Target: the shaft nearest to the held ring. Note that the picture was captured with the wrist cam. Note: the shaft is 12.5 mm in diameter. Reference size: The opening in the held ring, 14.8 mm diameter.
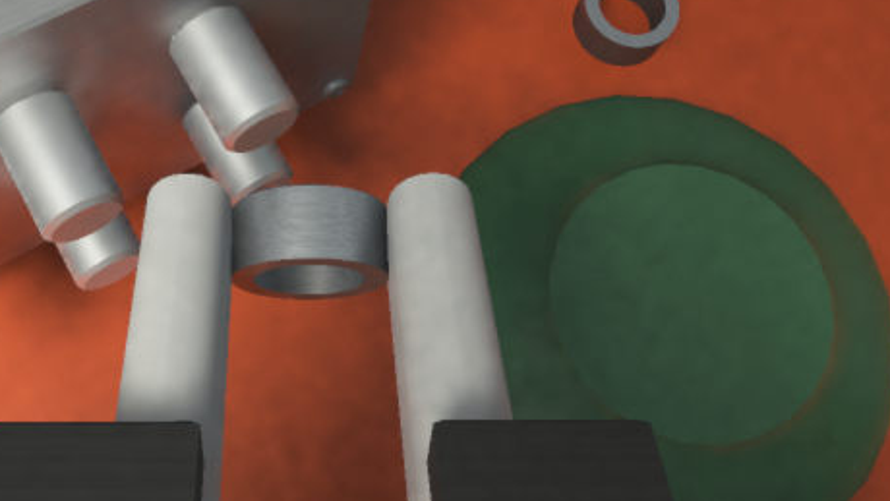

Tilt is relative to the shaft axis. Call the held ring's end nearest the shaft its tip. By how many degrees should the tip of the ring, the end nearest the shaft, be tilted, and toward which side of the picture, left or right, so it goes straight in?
28° to the left
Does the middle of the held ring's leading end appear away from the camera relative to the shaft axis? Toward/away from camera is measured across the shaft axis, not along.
No
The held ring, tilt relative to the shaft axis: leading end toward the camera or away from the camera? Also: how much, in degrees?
8° away
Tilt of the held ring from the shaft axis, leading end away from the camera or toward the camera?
Away
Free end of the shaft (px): (265, 131)
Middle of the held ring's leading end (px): (309, 210)
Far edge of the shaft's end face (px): (271, 141)
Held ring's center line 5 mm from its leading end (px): (309, 245)
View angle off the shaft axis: 71°
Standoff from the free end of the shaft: 15.0 mm
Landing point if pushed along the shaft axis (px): (256, 120)
